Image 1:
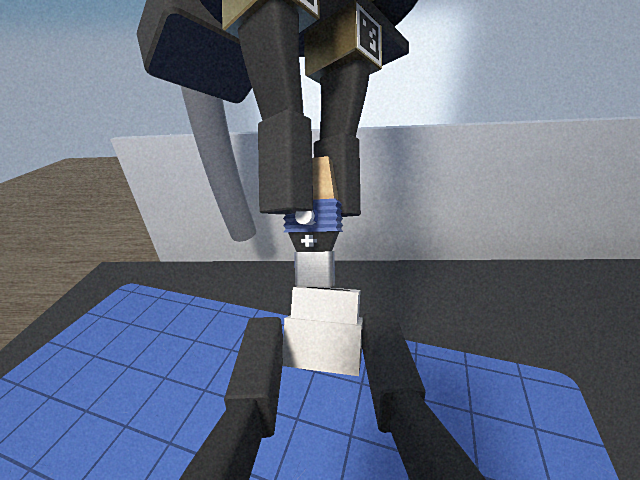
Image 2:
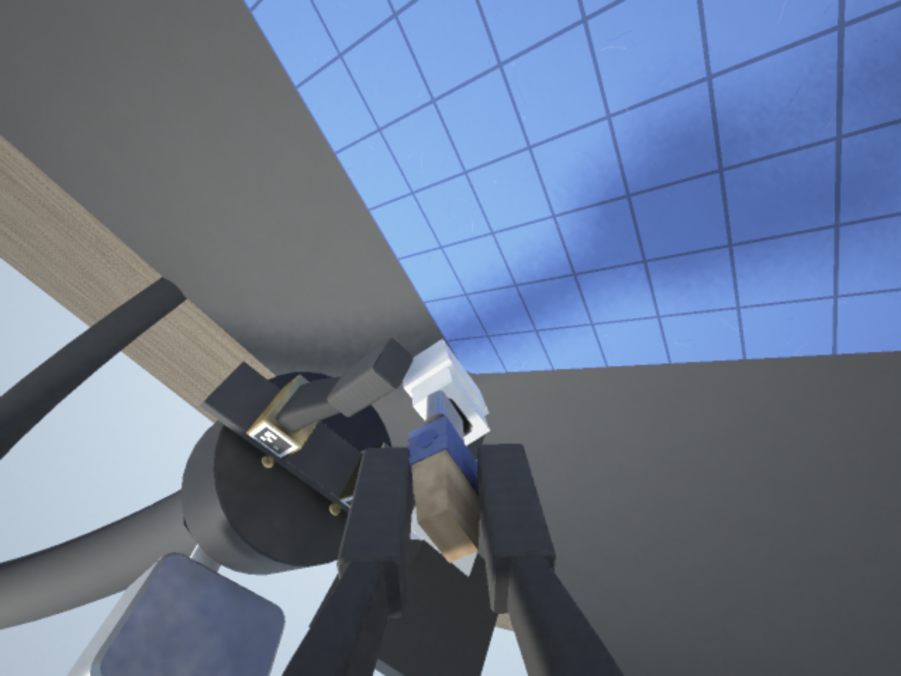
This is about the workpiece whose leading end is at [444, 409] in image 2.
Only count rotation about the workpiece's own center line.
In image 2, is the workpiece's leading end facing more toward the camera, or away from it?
away
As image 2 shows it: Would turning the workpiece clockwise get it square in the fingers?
yes
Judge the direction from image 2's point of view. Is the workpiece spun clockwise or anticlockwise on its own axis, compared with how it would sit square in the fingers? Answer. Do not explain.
anticlockwise
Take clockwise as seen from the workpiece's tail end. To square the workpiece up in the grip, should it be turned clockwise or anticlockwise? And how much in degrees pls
28° clockwise
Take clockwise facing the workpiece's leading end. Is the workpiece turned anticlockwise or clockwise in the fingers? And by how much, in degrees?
28° clockwise
